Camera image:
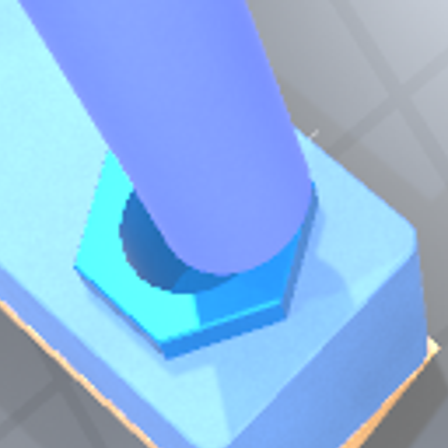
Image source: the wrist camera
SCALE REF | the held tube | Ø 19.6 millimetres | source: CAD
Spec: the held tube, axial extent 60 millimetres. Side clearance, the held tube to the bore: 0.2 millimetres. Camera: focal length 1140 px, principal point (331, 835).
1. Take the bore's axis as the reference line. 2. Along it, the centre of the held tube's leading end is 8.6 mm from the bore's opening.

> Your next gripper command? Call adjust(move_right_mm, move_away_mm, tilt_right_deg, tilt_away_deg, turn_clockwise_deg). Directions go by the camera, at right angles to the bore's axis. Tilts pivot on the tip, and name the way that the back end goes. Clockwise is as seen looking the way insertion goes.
adjust(-6.2, 5.9, 5, -2, 0)

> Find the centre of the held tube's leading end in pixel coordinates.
(234, 198)

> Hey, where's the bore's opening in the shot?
(191, 223)

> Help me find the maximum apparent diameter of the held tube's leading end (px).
163

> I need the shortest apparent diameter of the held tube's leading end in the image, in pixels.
136

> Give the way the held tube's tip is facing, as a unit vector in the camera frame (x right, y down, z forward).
[0.23, 0.10, 0.97]

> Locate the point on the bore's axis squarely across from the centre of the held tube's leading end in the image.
(173, 179)

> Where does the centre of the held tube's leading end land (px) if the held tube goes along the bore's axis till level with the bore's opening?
(249, 242)
